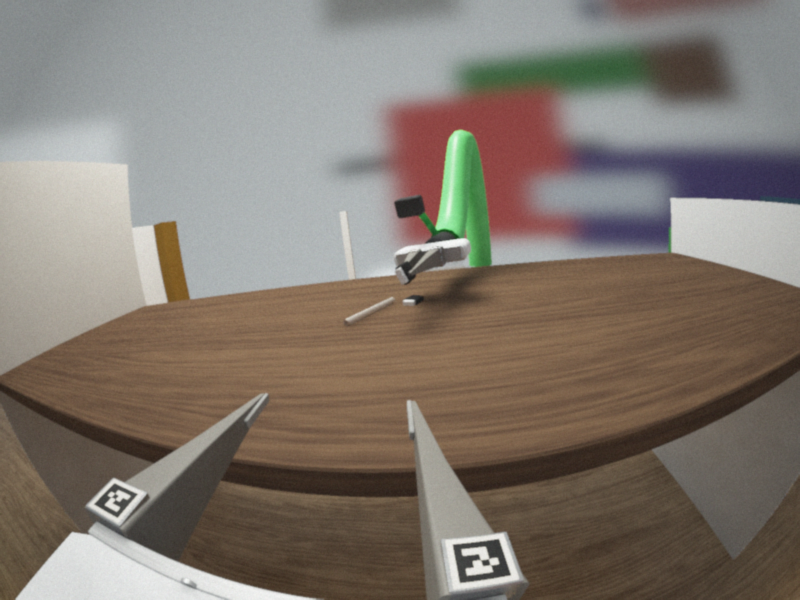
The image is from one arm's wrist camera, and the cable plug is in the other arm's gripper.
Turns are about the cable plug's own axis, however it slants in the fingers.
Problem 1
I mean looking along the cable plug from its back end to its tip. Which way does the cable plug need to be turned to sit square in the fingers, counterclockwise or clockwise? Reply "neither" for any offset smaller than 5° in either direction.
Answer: Counterclockwise
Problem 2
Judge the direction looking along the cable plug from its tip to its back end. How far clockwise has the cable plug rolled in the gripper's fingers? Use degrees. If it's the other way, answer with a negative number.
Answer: -19.8
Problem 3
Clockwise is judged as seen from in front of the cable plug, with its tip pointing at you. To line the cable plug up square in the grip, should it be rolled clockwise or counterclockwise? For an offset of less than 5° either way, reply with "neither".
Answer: Clockwise
